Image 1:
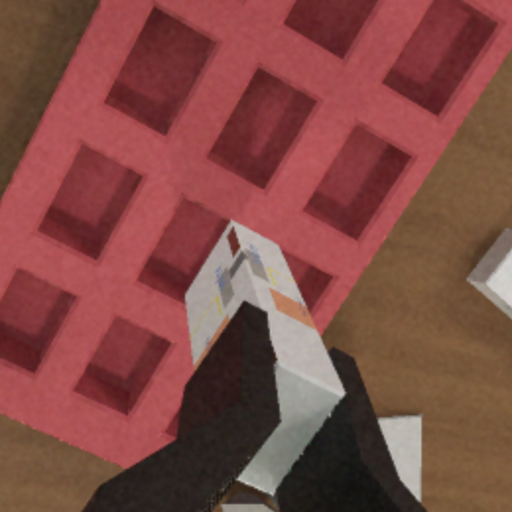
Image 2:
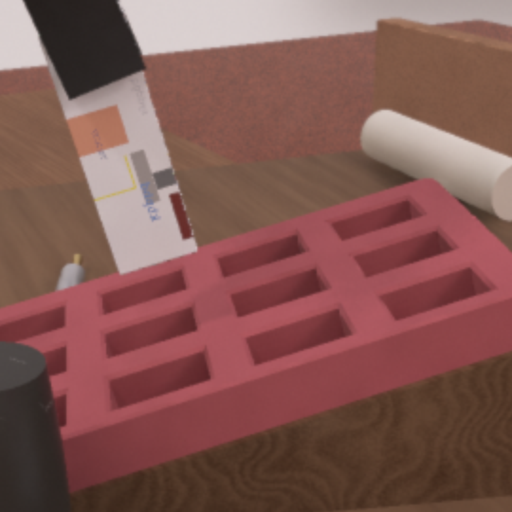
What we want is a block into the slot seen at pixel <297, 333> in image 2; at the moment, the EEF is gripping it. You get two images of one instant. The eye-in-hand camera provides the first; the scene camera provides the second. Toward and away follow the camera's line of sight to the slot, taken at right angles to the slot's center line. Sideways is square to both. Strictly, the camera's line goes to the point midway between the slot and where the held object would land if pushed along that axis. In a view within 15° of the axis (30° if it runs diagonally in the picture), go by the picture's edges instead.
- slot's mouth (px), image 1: (357, 185)
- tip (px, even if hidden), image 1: (230, 269)
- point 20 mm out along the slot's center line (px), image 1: (376, 206)
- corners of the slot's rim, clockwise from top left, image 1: (357, 124), (413, 157), (357, 242), (302, 212)
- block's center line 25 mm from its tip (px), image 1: (243, 314)
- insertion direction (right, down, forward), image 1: [-0.05, -0.34, 0.94]
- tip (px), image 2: (157, 255)
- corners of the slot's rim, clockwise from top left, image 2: (244, 334), (337, 304), (352, 332), (254, 363)
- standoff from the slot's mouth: 23.4 mm
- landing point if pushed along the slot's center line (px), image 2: (181, 328)
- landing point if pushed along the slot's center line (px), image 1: (223, 237)

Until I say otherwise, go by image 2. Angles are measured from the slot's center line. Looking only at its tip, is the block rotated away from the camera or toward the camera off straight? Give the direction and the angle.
Away from the camera, 2°

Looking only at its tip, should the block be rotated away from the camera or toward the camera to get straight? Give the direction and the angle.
Toward the camera, 2°

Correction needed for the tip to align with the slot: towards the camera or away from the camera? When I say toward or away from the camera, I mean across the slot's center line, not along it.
towards

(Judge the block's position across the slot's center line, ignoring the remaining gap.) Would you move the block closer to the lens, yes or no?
Yes

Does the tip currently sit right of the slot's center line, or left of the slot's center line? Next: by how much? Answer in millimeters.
29.7 mm left

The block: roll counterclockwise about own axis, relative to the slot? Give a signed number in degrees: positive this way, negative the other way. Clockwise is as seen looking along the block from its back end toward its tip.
-1

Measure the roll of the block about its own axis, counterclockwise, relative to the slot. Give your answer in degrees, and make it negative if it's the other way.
-1
